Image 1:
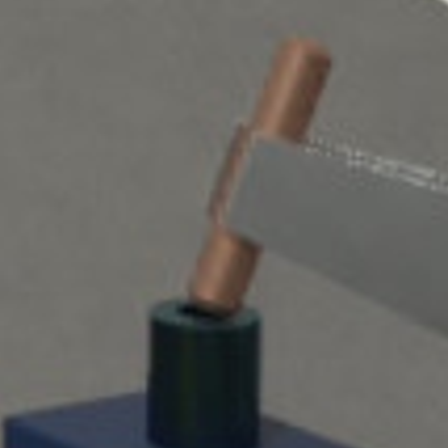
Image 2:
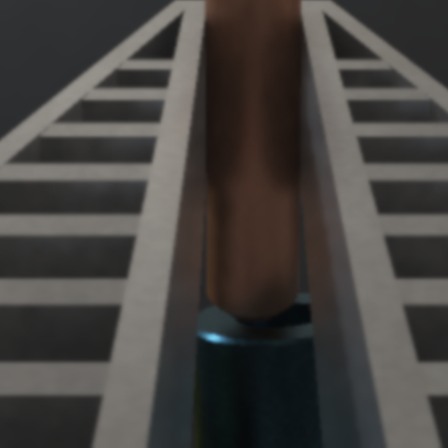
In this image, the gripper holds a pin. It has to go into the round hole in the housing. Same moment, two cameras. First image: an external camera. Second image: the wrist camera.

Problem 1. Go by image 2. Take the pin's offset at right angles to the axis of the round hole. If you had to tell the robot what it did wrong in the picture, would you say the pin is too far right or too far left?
I'd say it's too far left.
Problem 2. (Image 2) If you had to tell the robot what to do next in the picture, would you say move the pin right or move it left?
I'd say move it right.
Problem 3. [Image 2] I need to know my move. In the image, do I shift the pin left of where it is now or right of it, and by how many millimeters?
Right of it, 3.1 mm
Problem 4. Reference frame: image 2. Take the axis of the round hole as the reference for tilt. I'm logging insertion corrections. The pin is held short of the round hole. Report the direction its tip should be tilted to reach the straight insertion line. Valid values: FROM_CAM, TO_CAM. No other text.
TO_CAM
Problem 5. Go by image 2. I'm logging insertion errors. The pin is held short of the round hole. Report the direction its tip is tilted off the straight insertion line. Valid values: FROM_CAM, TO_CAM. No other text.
FROM_CAM
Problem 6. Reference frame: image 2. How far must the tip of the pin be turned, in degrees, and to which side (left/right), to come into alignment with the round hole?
3 degrees, right
